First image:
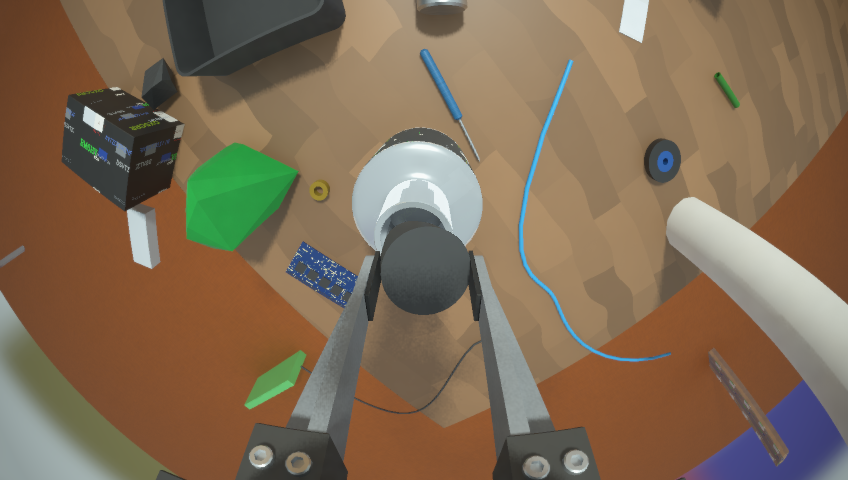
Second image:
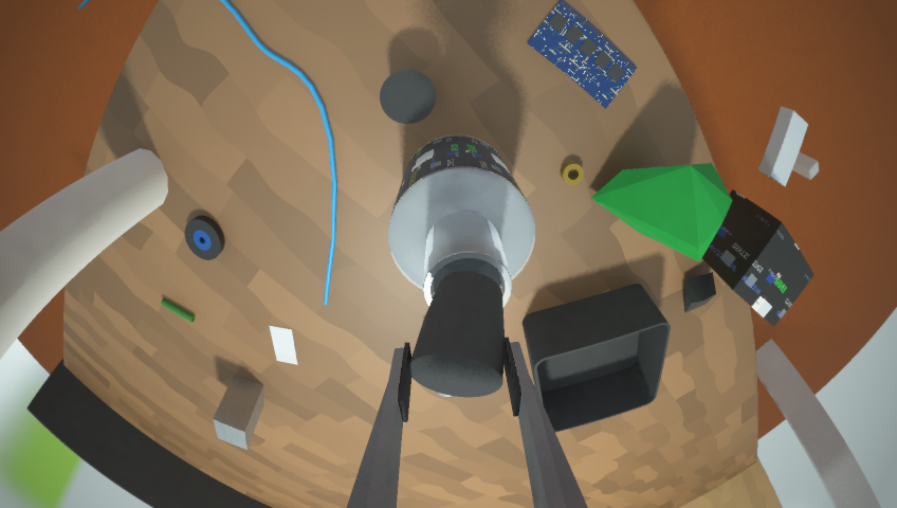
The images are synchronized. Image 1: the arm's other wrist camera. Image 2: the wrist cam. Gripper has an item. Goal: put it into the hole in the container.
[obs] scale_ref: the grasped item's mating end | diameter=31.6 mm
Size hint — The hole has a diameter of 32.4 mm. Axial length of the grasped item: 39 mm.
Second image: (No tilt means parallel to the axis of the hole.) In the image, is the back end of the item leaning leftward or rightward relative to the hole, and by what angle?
Leftward, 12°
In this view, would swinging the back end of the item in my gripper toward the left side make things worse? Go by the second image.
Yes
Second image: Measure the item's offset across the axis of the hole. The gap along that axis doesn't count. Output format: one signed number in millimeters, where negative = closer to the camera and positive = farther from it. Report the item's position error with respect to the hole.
-3
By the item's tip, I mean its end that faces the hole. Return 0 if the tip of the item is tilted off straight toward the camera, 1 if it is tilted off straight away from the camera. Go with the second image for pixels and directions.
0
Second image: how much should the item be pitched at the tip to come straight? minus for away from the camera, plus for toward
-13°
